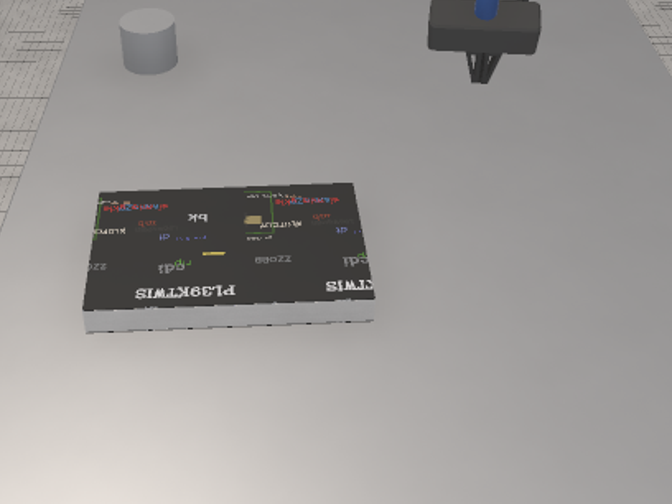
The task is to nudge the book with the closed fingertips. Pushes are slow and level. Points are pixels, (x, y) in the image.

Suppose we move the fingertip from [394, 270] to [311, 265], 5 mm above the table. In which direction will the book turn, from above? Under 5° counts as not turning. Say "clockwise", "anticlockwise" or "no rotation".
no rotation

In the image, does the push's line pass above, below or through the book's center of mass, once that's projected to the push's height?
Through it

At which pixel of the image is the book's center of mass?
[228, 252]

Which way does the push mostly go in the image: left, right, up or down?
left
